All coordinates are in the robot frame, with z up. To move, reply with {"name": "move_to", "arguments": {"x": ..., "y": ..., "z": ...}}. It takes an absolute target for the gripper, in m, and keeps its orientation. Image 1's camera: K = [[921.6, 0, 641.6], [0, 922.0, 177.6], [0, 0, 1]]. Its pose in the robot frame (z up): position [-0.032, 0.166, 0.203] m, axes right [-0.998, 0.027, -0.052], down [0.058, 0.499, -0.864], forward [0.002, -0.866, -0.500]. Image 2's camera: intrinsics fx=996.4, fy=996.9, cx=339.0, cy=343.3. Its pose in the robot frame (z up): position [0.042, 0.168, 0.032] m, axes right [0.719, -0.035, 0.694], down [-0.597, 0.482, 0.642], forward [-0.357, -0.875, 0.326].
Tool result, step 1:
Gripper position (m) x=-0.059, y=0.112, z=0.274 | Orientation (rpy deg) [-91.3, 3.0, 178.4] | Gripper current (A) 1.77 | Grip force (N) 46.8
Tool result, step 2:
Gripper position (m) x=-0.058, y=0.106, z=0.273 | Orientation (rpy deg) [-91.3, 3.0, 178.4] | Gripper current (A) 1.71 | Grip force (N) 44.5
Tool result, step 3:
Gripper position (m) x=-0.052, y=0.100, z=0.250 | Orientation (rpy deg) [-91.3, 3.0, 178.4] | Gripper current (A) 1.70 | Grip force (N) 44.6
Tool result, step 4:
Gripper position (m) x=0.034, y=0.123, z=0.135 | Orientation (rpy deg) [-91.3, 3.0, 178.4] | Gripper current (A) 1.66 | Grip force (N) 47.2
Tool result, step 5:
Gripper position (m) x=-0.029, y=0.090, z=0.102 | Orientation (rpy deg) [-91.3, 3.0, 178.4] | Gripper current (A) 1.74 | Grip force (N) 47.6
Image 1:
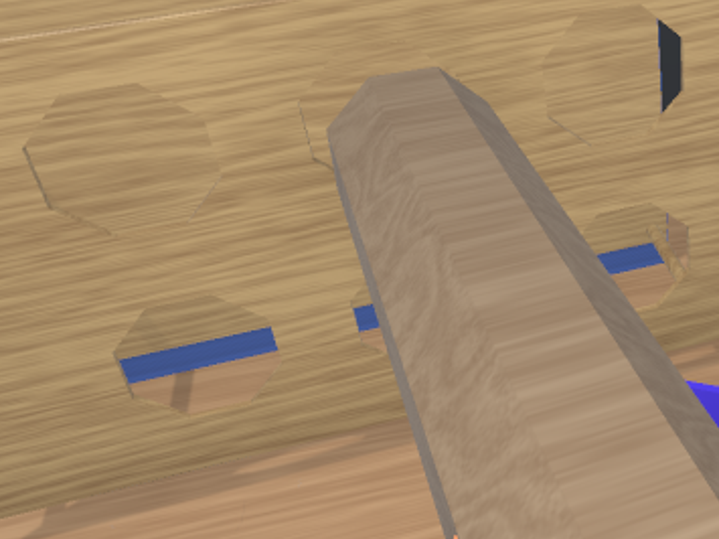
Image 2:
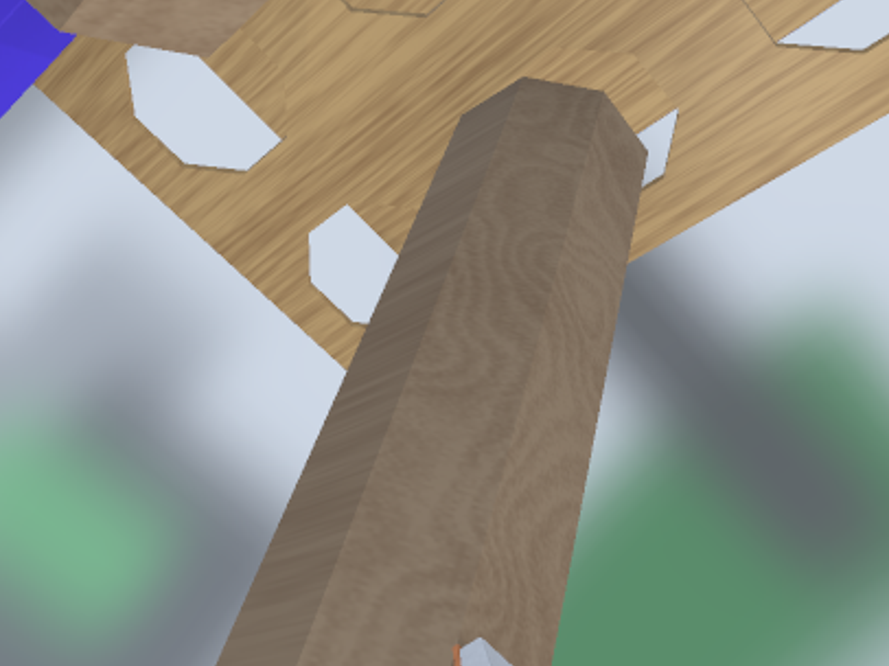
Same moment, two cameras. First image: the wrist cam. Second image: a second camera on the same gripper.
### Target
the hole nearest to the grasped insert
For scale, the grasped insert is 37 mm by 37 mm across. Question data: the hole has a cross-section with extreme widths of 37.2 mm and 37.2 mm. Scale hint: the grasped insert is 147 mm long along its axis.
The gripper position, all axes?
x=-0.029, y=0.090, z=0.102
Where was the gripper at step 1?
x=-0.059, y=0.112, z=0.274
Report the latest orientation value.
[-91.3, 3.0, 178.4]
